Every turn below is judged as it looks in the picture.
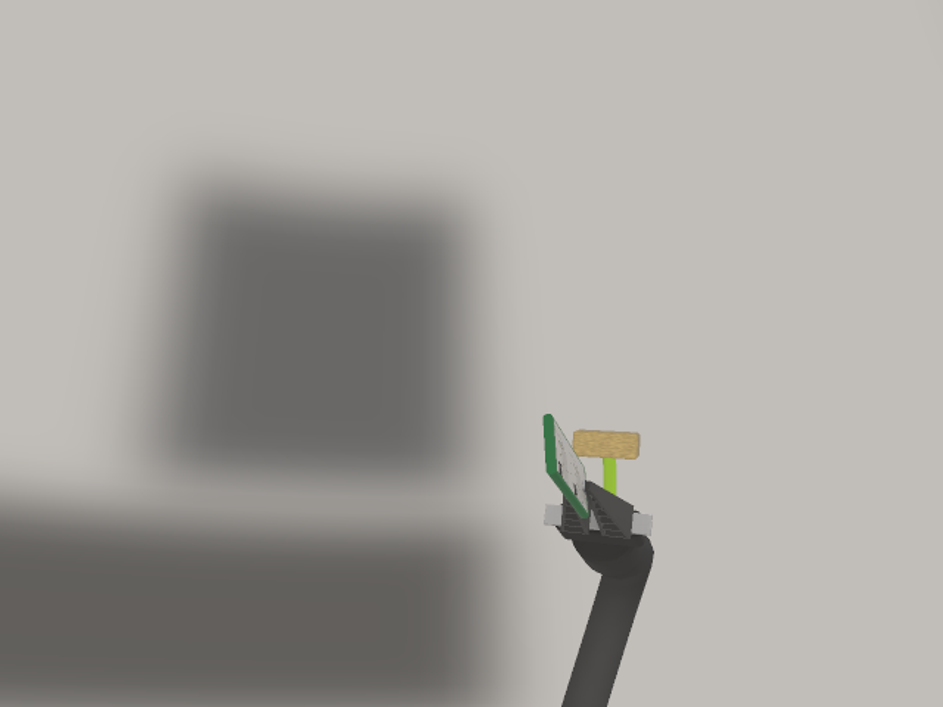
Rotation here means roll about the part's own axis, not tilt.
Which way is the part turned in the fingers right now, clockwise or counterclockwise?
counterclockwise
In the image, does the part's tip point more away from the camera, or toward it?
toward
